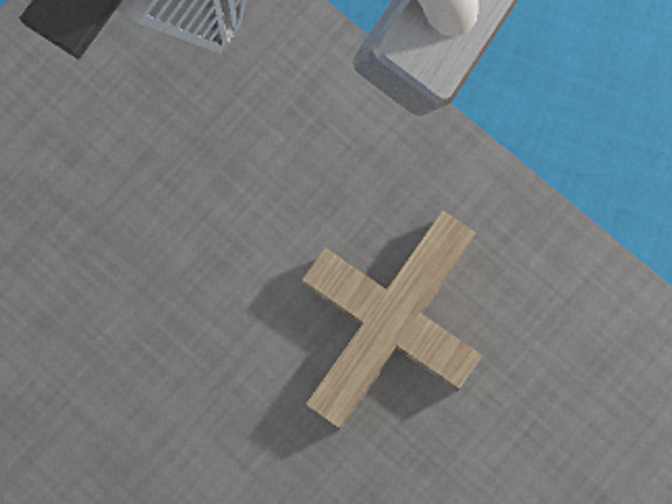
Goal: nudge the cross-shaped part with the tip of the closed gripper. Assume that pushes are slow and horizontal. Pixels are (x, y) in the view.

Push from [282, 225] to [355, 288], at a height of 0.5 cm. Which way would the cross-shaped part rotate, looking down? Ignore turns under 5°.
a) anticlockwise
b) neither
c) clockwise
b
